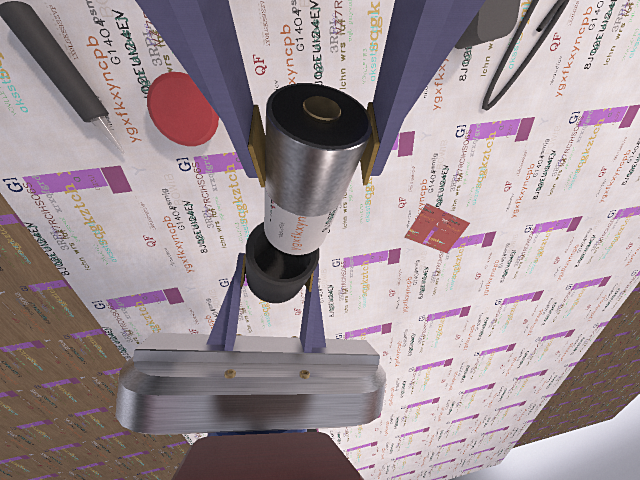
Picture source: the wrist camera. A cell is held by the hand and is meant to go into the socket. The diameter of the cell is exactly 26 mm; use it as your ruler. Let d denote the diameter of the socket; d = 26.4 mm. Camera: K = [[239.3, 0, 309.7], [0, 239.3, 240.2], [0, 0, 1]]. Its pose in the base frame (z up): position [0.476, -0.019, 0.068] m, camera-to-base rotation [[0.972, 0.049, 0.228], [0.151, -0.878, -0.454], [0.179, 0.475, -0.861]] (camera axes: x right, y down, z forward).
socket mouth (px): [283, 249]
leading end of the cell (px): [295, 227]
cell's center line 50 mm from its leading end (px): [321, 112]
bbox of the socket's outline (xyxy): [253, 223, 312, 277]
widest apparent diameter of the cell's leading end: 63 px
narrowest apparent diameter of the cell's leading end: 52 px
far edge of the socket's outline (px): [291, 225]
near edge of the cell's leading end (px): [287, 253]
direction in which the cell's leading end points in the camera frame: [-0.17, 0.50, 0.85]
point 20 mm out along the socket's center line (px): [290, 227]
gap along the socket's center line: 1.21 cm
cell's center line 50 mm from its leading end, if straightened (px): [333, 121]
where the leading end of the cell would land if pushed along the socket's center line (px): [291, 240]
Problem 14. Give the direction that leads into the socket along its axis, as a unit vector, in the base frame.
[0.00, -0.82, -0.58]
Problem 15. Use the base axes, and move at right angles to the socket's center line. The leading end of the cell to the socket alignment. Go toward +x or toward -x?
-x
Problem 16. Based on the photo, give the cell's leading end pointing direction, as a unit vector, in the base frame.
[0.05, -0.85, -0.53]
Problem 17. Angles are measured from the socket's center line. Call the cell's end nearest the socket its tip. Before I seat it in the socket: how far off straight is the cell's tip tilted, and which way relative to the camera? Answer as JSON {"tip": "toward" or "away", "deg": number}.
{"tip": "toward", "deg": 2}
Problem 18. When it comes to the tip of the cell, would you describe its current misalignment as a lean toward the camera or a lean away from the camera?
Toward
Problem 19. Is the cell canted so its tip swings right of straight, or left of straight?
Right
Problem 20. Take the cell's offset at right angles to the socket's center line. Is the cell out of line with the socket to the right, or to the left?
right
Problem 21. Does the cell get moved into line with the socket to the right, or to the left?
left
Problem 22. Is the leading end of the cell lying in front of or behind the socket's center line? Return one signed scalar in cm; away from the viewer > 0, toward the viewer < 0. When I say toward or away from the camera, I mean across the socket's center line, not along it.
0.56
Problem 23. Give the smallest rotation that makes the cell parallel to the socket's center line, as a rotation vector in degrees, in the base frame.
[3, 2, -2]
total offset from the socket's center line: 0.59 cm
